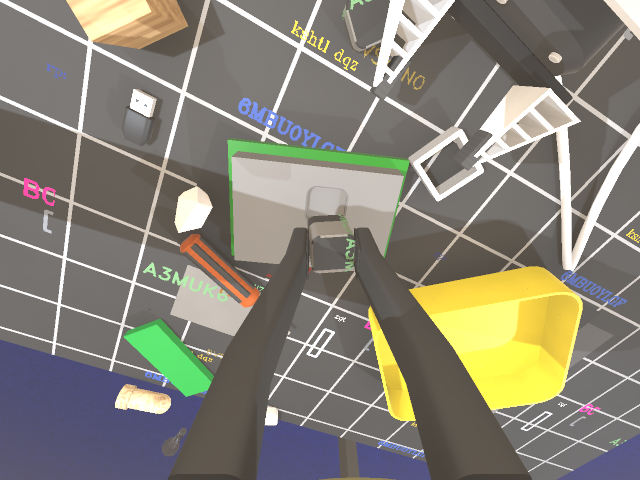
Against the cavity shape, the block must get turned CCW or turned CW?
CW
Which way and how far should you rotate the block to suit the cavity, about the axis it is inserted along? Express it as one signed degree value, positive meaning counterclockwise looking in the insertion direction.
-6.5°
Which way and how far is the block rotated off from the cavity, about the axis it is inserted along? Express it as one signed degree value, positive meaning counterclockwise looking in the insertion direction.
+6.5°
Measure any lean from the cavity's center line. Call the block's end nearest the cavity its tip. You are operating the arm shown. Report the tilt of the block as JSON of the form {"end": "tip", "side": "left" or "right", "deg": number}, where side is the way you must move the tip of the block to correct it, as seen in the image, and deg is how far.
{"end": "tip", "side": "right", "deg": 6.8}
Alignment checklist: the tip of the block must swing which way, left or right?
right
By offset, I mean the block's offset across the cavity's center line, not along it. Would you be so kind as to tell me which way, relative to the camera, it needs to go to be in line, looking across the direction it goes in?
Toward the camera
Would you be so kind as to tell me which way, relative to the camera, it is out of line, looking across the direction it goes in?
Away from the camera
